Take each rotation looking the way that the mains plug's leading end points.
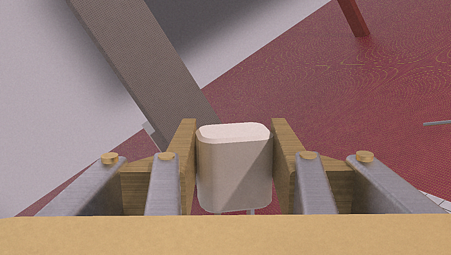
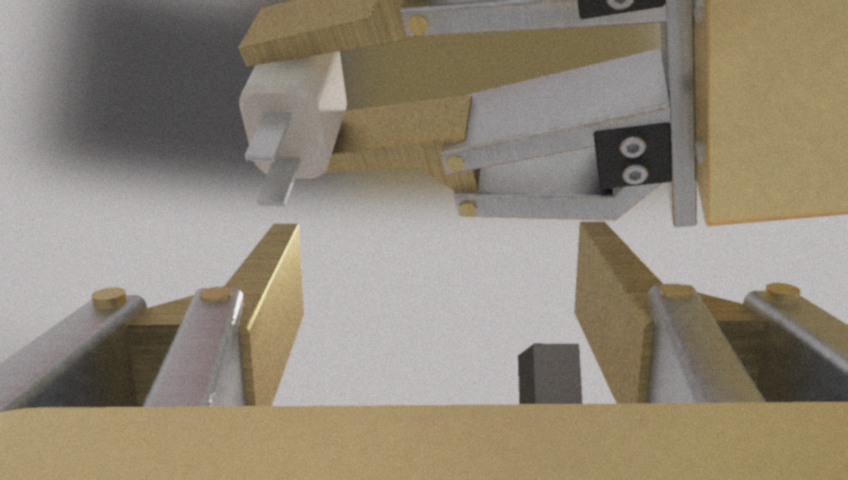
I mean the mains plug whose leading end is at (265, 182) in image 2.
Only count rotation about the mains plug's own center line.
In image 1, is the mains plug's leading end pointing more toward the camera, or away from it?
away
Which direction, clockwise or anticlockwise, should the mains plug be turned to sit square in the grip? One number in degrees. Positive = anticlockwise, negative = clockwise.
-11
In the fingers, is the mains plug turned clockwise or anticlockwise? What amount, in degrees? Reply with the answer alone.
11° anticlockwise
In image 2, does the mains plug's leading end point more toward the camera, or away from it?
toward
